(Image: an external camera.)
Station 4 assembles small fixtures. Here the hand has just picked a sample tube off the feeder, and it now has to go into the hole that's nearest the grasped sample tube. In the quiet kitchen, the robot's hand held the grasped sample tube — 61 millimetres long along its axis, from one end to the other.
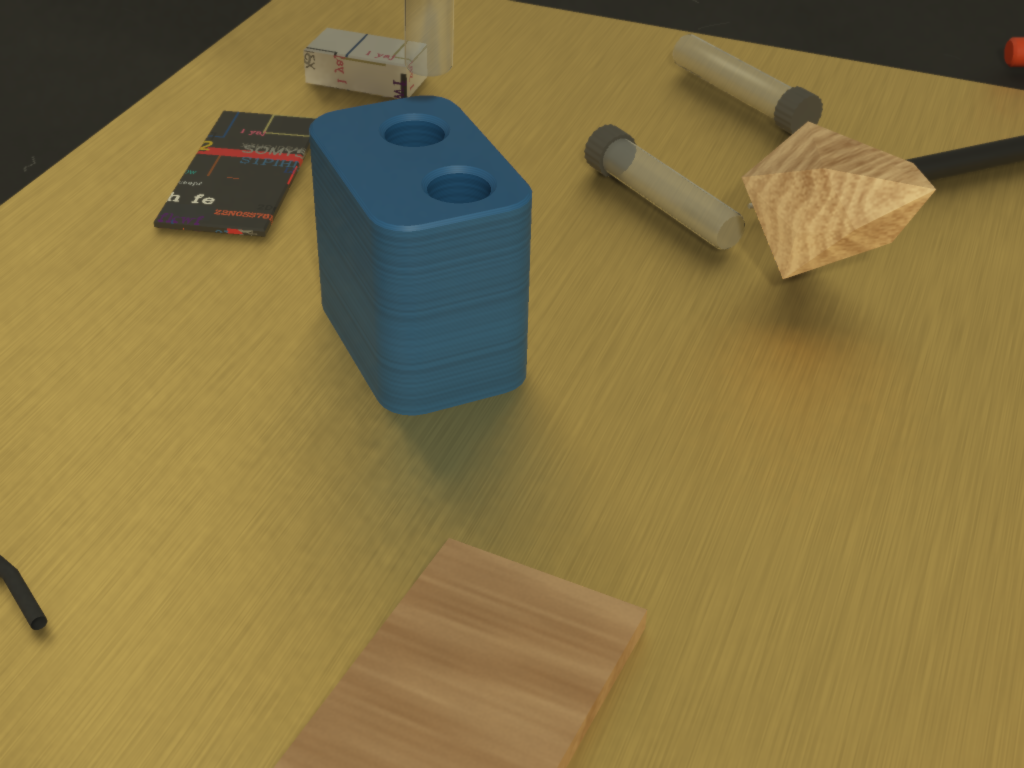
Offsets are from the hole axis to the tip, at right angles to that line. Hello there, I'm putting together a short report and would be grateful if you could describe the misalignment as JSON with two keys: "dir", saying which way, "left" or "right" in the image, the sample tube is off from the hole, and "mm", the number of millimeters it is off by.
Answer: {"dir": "right", "mm": 3.8}
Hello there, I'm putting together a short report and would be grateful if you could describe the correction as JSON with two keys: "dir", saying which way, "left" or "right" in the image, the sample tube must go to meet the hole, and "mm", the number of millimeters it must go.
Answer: {"dir": "left", "mm": 3.8}
